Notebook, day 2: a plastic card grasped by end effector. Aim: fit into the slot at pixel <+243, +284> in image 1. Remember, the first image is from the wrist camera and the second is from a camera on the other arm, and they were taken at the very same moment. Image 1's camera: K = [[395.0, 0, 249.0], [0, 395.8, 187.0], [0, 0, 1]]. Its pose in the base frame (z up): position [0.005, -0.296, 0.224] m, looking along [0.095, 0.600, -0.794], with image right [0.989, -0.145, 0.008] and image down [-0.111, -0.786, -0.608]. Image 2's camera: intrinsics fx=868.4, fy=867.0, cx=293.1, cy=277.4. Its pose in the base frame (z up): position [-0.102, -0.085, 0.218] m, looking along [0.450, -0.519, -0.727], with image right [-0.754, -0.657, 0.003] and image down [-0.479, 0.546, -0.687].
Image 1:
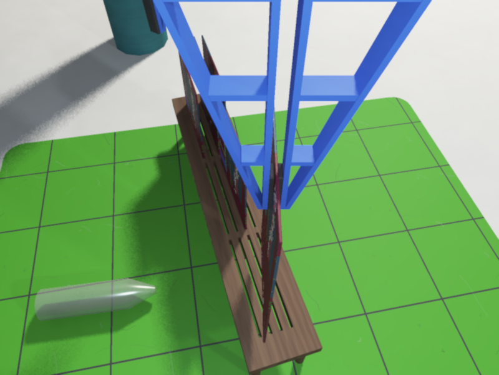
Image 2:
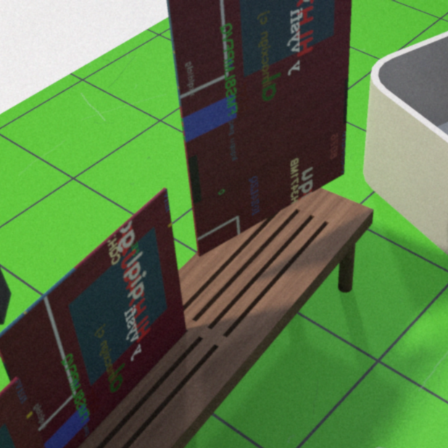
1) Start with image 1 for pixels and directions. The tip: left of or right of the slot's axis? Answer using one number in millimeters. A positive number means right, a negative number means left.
9.2
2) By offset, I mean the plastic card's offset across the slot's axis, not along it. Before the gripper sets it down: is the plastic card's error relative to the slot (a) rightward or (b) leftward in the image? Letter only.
a
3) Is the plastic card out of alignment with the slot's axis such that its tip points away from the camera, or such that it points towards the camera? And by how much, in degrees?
towards, 0.2 deg
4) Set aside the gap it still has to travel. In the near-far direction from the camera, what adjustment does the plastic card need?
Move it farther from the camera.
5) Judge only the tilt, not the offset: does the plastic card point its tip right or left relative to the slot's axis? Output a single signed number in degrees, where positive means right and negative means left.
-0.7
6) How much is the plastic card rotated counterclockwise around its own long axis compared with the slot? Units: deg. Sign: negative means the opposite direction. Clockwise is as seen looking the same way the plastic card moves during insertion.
-17.1
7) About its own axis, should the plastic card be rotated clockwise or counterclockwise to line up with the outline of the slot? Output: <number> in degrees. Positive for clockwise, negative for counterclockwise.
-17.1
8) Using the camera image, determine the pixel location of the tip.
(262, 283)
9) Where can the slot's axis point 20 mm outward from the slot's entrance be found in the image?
(243, 267)
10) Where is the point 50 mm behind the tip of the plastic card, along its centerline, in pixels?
(269, 227)
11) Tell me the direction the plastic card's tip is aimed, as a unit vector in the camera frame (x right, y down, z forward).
[-0.02, 0.61, 0.79]
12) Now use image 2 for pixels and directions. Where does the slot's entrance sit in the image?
(279, 275)
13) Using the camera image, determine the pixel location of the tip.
(274, 213)
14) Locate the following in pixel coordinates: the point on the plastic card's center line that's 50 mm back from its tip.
(269, 62)
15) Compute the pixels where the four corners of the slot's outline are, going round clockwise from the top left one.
(323, 222), (327, 224), (228, 335), (224, 333)
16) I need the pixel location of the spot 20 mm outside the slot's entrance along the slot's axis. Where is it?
(278, 225)
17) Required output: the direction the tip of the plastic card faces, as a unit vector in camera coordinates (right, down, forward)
[0.01, 0.69, 0.72]
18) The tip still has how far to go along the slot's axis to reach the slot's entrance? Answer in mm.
14.8 mm
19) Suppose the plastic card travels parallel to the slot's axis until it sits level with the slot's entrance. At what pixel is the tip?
(275, 249)
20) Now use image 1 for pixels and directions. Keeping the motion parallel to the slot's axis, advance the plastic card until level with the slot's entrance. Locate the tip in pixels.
(261, 295)
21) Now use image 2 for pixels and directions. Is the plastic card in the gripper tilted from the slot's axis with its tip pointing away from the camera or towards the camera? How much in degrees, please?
towards, 0.4 deg
